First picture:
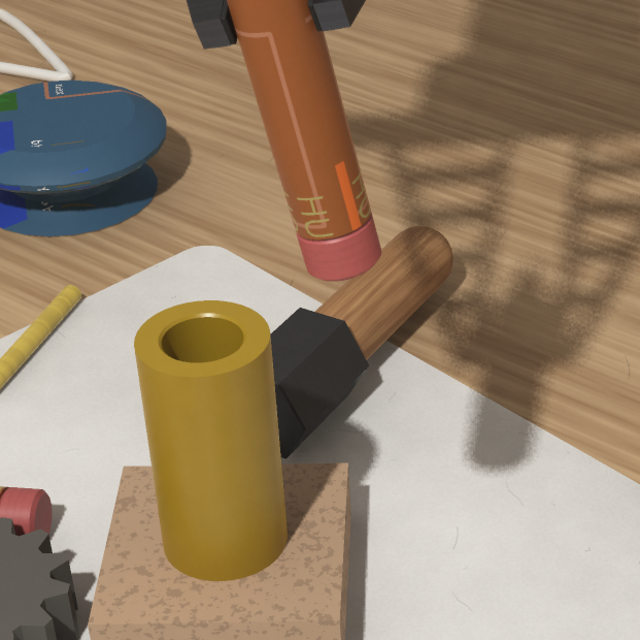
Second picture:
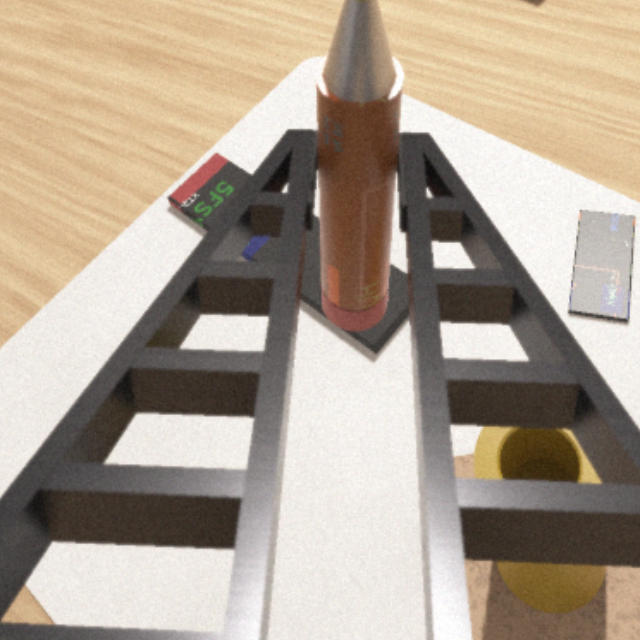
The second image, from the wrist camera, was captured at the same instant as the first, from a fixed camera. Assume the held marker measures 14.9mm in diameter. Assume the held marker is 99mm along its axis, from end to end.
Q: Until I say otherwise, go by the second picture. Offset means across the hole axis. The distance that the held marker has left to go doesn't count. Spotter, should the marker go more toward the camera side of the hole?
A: Yes
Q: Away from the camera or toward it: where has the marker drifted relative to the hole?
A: Away from it
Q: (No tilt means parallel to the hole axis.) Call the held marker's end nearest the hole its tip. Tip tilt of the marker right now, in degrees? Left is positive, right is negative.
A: +11°
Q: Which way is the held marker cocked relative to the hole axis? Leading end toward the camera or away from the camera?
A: away
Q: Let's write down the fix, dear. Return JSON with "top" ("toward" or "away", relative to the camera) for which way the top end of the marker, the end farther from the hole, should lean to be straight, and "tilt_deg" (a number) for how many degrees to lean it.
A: {"top": "away", "tilt_deg": 2}
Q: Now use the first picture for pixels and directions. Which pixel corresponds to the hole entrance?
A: x=202, y=337
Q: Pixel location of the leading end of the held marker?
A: x=345, y=263
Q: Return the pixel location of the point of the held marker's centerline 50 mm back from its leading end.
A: x=277, y=22
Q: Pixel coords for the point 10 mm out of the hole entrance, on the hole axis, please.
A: x=197, y=299
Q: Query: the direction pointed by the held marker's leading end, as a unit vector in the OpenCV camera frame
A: [0.20, 0.80, 0.57]
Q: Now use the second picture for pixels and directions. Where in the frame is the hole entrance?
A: x=539, y=462
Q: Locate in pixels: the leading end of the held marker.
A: x=354, y=303
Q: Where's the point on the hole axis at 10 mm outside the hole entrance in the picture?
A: x=536, y=444
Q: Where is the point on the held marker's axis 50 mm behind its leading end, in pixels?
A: x=357, y=164
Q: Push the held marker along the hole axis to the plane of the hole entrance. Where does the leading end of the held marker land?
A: x=380, y=376
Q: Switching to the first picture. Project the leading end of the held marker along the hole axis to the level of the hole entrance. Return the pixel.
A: x=352, y=409
